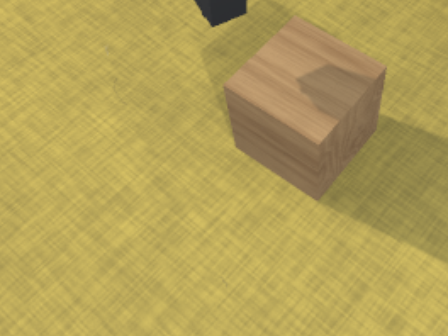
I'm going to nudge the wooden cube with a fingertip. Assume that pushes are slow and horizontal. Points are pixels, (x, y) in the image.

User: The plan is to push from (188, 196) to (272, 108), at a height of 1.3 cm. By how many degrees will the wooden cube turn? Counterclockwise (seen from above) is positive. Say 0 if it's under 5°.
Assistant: -31
